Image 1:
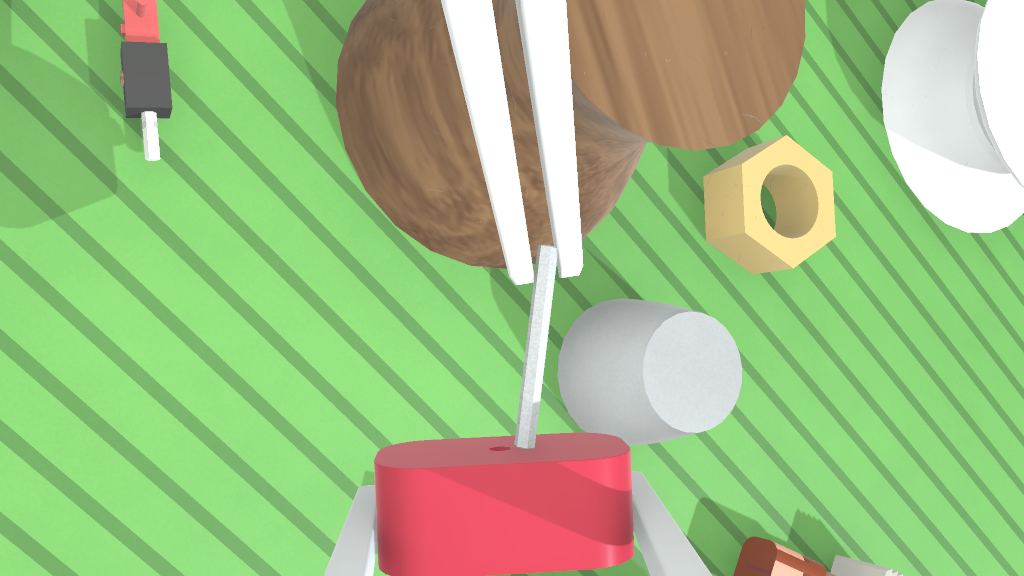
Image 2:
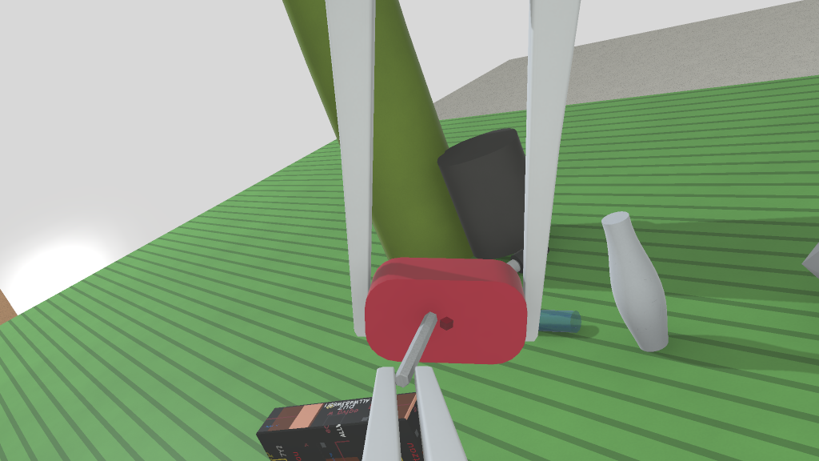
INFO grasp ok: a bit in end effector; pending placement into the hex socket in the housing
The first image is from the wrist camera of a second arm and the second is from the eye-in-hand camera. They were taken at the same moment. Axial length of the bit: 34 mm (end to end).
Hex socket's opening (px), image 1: (500, 448)
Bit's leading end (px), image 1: (524, 447)
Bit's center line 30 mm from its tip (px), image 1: (545, 271)
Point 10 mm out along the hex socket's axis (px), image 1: (497, 390)
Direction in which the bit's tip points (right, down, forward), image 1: [-0.12, 0.99, 0.00]
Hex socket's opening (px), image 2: (446, 323)
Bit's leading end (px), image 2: (431, 317)
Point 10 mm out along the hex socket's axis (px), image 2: (446, 340)
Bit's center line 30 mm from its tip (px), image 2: (405, 371)
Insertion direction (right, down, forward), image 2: [0.06, -0.29, 0.95]
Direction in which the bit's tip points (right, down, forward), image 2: [0.22, -0.29, 0.93]
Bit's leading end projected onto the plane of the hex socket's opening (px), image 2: (431, 317)
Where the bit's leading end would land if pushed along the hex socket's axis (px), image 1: (524, 449)
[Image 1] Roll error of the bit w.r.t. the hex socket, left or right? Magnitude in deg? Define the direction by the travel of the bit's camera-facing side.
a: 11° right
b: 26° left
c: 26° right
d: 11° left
a
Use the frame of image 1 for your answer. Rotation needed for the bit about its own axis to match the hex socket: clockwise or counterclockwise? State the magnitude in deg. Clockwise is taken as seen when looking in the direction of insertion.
Clockwise, 11°
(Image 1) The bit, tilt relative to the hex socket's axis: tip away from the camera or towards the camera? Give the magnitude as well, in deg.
Towards, 1°
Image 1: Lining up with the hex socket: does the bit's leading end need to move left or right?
Left
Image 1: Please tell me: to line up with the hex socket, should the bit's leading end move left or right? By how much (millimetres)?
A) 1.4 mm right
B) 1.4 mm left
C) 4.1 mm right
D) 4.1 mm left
D
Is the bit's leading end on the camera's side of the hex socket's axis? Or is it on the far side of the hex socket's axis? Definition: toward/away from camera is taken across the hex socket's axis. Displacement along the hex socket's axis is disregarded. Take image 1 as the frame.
Camera's side
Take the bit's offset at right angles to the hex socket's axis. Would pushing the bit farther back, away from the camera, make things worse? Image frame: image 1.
No
